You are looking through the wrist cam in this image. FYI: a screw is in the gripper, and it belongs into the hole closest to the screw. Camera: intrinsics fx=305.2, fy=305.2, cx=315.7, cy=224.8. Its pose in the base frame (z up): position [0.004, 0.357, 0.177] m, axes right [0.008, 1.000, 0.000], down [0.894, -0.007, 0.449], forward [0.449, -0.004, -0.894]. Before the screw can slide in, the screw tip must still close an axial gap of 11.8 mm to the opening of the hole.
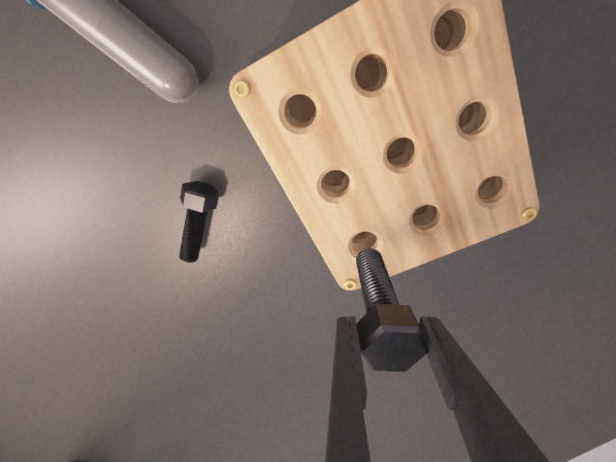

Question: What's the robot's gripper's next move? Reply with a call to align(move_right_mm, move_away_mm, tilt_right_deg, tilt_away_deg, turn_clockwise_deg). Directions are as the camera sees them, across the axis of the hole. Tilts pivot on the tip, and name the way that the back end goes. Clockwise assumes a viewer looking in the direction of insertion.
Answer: align(0.3, 0.0, 0, 0, 0)

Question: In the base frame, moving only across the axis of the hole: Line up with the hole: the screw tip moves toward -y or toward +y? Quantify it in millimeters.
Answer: +y, 0.3 mm

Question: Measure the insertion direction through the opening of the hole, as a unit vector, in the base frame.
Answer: [0.00, 0.00, -1.00]

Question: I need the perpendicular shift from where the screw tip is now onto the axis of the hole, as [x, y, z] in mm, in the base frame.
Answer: [-0.1, 0.3, 0.0]

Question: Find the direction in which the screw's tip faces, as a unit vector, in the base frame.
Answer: [0.00, 0.00, -1.00]

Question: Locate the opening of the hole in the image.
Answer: [365, 245]

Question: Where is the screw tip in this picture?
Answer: [368, 259]

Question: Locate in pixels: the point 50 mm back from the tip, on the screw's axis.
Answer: [394, 351]

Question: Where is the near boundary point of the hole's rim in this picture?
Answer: [362, 234]

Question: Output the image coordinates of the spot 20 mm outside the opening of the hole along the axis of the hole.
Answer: [372, 269]

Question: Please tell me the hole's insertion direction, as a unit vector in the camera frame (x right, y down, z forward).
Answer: [0.00, -0.45, 0.89]

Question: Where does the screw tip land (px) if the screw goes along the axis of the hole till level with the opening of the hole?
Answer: [364, 245]

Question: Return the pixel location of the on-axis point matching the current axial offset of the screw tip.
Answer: [369, 258]
